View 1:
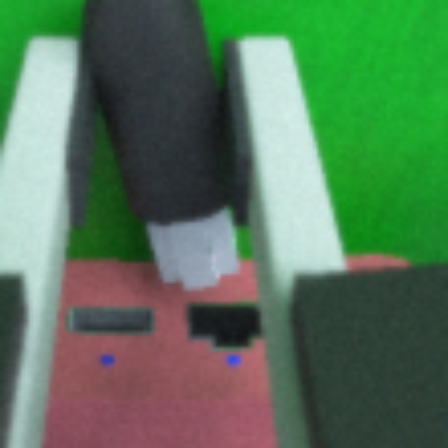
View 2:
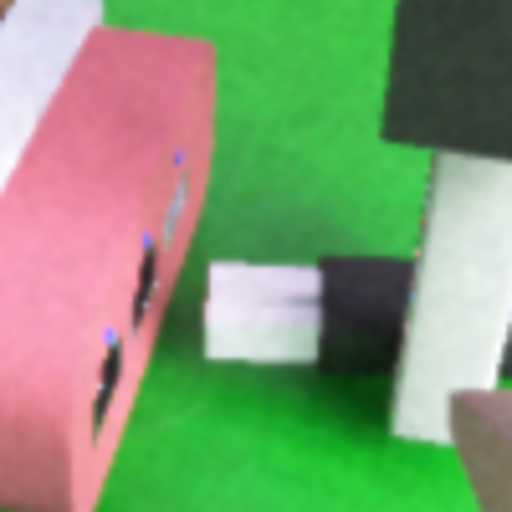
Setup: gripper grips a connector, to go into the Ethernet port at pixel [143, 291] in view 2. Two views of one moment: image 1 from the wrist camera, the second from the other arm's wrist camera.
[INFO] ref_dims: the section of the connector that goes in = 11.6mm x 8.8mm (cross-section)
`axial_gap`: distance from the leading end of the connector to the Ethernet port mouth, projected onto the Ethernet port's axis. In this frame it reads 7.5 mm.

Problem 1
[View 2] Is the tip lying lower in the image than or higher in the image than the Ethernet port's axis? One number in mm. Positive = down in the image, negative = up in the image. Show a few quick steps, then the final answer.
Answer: Tip at [206, 310], Ethernet port at [143, 291]
Gap along the axis ≈ 7.5 mm
Pushed straight in, it lands at [151, 301]
Its miss has a component of 8.8 px down in the image
Scale that way ≈ 7.57 px/mm
Offset = 8.8 / 7.57 = 1.2 mm
=> 1.2

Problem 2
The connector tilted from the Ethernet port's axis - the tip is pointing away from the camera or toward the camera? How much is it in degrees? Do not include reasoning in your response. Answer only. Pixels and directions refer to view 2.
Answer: Toward, 8°

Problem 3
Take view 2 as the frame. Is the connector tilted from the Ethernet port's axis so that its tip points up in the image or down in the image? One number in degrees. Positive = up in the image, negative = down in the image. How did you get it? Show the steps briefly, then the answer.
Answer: Tip at [206, 310]
20 mm back along its center line: [354, 315]
If it were straight, that would be at [353, 335]
The difference has a component of 19.5 px up in the image
At about 7.51 px/mm, that's 19.5 / 7.51 = 2.6 mm
Its tail end leans asin(2.6 / 20) = 7° that way, so its tip points down in the image
=> -7

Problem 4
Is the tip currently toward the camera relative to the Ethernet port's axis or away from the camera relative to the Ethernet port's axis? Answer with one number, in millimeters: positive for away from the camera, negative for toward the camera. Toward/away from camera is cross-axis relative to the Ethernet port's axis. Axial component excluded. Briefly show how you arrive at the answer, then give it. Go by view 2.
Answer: View 2: tip at [206, 310], Ethernet port at [143, 291]
View 1: tip at [200, 264], Ethernet port at [230, 320]
Let g be the gap along the axis, d the offset away from view 2's camera, and s the offset downward in view 2
s ≈ 1.2 mm
In view 2 it looks 8.6 mm out along the axis: 0.98 g + 0.18 d = 8.6
In view 1 it looks -5.1 mm across the axis (right is positive): -0.81 d + 0.59 s = -5.1
Solving: g = 7.5 mm, d = 7.2 mm
=> 7.2
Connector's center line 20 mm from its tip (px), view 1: [176, 168]
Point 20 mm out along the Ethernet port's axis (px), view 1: [236, 229]
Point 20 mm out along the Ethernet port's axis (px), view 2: [296, 316]
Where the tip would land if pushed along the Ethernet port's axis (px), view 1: [199, 296]

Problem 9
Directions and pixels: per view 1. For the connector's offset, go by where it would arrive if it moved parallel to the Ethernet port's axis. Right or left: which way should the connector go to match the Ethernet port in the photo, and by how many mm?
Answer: Right, 4.9 mm

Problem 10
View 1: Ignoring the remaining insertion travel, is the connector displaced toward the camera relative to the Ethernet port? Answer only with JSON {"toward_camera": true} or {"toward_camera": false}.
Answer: {"toward_camera": false}

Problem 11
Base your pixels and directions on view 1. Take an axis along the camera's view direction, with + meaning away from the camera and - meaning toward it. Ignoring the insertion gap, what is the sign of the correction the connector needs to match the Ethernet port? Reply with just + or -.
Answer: -
